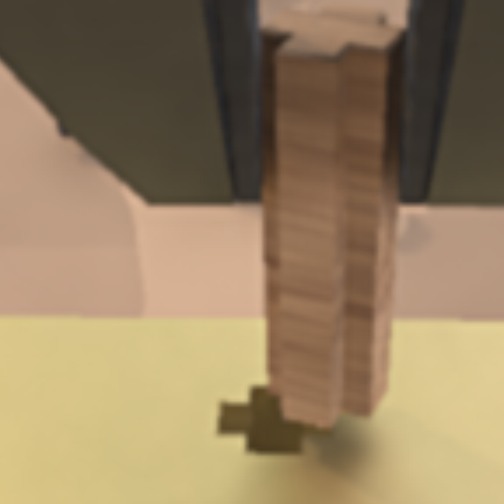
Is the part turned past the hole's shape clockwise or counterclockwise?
clockwise

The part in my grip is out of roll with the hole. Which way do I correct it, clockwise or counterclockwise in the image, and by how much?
Counterclockwise, by 21.8°.

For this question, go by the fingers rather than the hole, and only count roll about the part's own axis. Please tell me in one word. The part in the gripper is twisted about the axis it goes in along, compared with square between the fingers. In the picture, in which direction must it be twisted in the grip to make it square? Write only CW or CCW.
CCW

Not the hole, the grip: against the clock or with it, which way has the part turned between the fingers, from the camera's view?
with

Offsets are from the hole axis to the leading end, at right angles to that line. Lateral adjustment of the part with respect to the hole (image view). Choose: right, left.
Left
